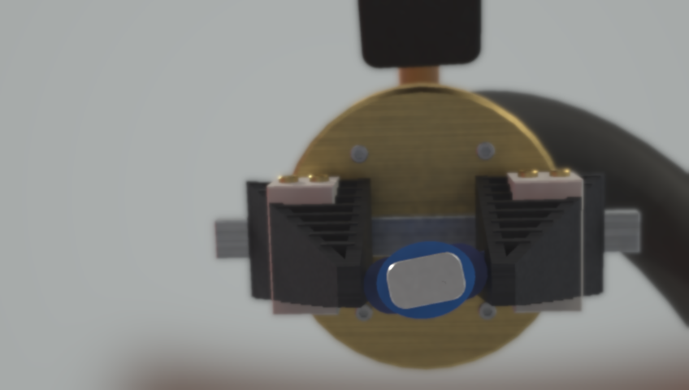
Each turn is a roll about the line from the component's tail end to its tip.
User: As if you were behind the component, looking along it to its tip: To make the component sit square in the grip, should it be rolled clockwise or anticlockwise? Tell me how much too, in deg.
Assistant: anticlockwise, 10 degrees
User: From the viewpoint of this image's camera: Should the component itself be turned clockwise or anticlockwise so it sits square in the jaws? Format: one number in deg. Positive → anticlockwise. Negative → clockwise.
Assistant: -10
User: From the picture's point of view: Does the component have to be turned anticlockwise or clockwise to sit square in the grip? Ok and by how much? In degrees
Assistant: clockwise, 10 degrees
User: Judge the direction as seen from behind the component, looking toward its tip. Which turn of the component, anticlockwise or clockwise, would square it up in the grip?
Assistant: anticlockwise
